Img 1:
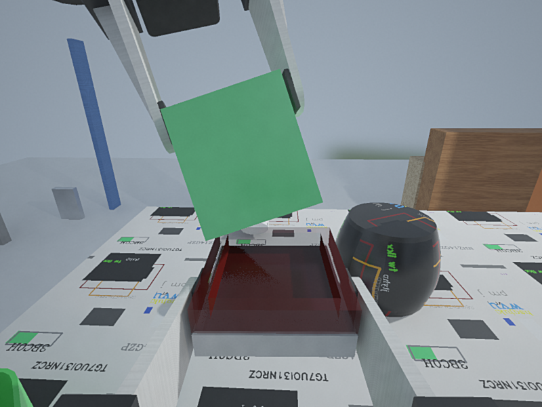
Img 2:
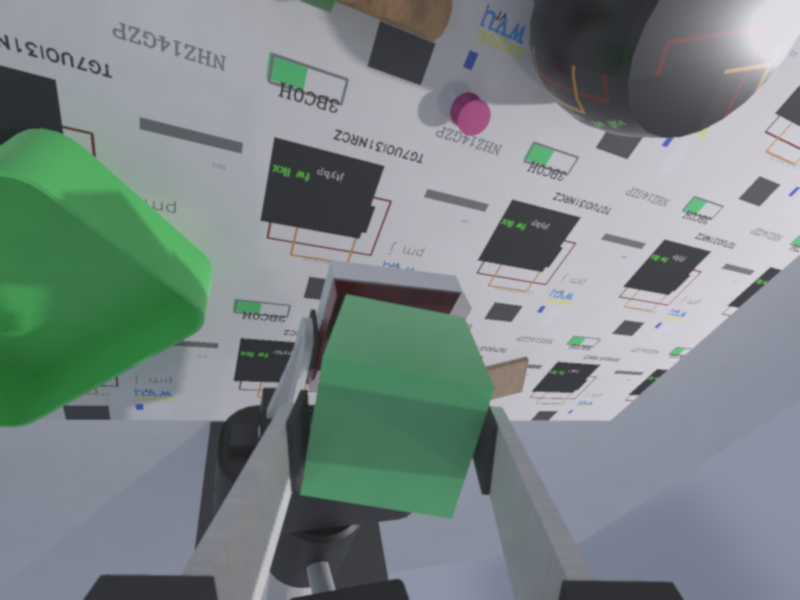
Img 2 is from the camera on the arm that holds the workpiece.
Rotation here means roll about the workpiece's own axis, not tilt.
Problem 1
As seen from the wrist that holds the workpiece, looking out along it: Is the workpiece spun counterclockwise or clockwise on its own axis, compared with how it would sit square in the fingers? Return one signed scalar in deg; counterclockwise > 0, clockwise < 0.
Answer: -10
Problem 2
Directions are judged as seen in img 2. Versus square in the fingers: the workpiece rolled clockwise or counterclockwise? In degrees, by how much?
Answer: clockwise, 10°
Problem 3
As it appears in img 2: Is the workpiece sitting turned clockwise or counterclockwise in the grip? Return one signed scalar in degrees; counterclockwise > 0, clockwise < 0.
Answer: -10
